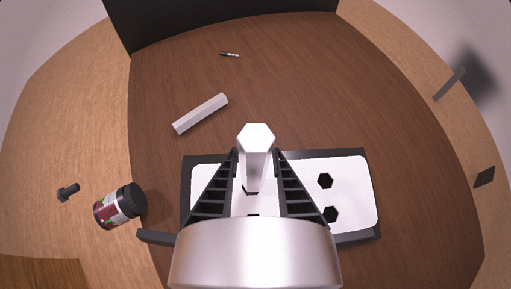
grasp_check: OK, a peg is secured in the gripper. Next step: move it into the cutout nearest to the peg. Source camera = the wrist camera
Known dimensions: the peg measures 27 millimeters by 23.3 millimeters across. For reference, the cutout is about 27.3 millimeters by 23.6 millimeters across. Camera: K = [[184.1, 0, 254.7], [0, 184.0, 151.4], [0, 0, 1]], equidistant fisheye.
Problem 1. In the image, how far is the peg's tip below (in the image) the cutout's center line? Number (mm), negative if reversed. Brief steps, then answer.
Bottom at [252, 183], cutout at [251, 186]
Gap along the axis ≈ 18.5 mm
Pushed straight in, it lands at [252, 186]
Its miss has a component of 0.0 px up in the image
Scale that way ≈ 0.74 px/mm
Offset = 0.0 / 0.74 = 0.0 mm
So: 0.0
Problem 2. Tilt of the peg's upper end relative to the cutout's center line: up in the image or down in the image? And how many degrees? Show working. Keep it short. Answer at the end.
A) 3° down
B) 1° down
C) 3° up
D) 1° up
Bottom at [252, 183]
50 mm back along its center line: [253, 168]
If it were straight, that would be at [253, 170]
The difference has a component of 2.2 px up in the image
At about 0.99 px/mm, that's 2.2 / 0.99 = 2.2 mm
Its upper end leans asin(2.2 / 50) = 3° that way, so its bottom points down in the image
So: C
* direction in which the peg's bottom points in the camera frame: [-0.03, 0.44, 0.90]
